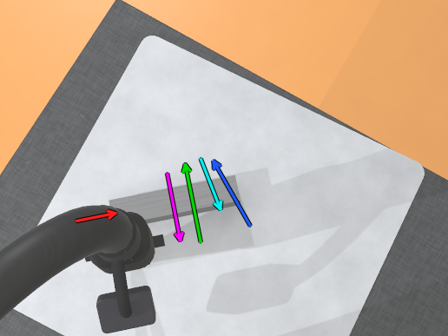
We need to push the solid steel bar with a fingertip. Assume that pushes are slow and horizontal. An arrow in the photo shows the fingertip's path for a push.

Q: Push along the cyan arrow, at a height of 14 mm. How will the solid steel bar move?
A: It slides, and turns clockwise by about 30° (seen from above).
